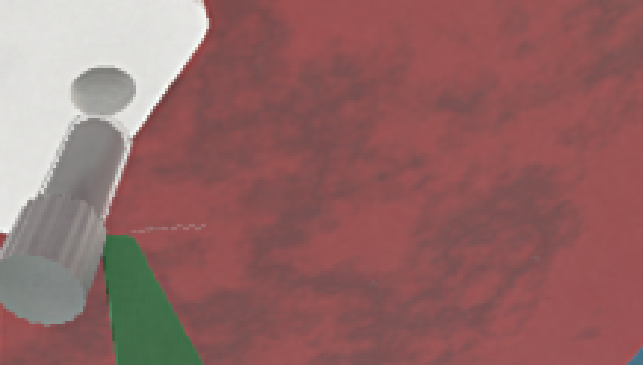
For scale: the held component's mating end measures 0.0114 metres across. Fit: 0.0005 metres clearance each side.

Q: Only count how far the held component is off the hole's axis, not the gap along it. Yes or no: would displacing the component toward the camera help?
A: No
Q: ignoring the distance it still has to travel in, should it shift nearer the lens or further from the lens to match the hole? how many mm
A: further from the lens, 1.5 mm
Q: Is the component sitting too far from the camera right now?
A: No
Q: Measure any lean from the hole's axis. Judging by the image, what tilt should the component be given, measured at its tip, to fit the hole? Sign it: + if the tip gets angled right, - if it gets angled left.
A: -17°
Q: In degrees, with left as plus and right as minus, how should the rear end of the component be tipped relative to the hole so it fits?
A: -17°
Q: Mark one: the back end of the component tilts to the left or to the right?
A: left
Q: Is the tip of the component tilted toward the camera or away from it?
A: away
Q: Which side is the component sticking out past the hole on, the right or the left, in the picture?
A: left
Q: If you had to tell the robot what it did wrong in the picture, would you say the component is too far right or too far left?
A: I'd say it's too far left.
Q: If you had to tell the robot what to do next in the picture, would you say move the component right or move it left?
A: I'd say move it right.
